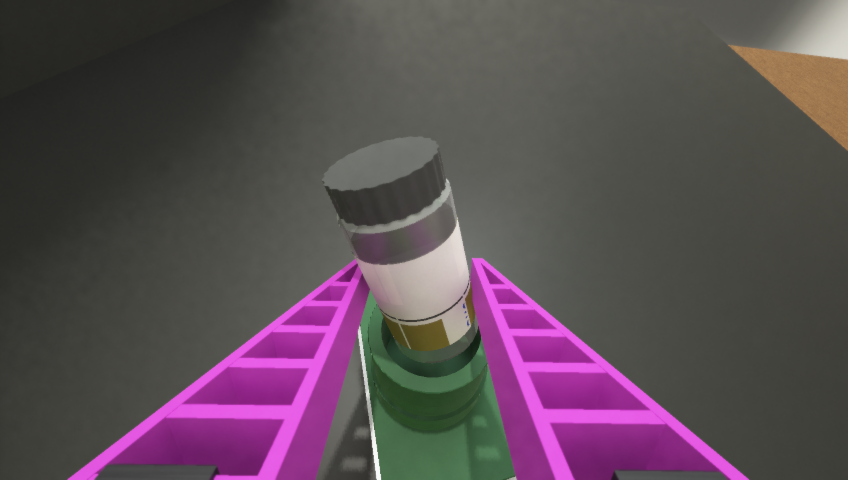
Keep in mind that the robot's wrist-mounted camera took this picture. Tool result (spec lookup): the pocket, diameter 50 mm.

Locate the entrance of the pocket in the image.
(431, 326)

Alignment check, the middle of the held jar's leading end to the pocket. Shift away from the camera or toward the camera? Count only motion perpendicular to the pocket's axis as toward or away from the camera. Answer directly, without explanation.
Away

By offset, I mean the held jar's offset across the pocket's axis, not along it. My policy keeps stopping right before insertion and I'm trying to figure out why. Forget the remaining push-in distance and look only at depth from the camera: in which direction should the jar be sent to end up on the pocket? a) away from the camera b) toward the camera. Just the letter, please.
a

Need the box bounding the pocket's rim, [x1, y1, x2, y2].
[381, 286, 481, 377]

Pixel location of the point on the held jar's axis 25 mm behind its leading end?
(424, 290)

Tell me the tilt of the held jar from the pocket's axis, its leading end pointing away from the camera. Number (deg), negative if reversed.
-8

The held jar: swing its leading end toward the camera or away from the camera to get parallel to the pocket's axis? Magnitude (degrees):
8° away

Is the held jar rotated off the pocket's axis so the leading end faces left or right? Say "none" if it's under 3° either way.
Right

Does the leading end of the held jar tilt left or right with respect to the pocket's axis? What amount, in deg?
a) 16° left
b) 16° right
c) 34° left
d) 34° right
b

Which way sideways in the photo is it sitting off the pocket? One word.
right

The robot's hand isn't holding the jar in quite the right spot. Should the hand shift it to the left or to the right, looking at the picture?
It should shift it to the left.

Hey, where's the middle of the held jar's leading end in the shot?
(436, 326)

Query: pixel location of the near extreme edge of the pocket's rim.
(426, 377)

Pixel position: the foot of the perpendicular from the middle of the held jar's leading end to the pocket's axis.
(431, 318)

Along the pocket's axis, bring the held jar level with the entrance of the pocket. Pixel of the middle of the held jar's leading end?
(435, 334)

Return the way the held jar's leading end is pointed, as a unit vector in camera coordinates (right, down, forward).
[0.23, 0.78, 0.57]

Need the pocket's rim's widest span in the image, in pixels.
100

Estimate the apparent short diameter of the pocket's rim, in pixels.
91
